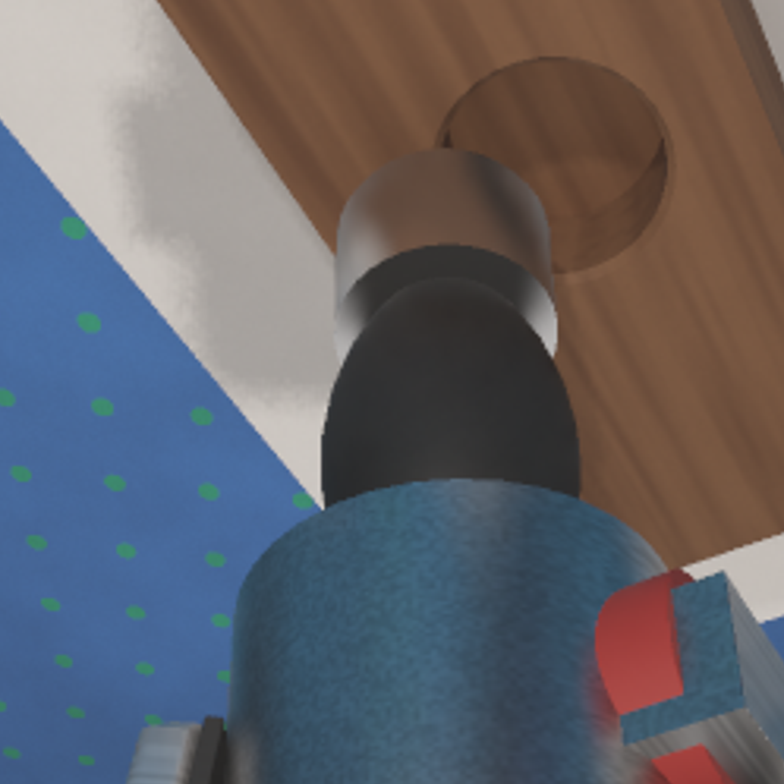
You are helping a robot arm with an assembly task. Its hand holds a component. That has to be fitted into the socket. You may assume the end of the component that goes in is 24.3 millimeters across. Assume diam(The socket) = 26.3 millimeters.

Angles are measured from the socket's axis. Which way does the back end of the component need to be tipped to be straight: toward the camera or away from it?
The back end needs to be tipped toward the camera.
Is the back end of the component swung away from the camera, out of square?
Yes
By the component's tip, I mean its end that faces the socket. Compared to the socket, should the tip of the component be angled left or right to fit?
Right.
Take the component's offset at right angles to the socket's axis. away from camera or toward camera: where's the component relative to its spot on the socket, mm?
away from camera, 4 mm
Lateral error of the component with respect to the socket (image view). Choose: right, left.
Left
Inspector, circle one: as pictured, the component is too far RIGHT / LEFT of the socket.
Left
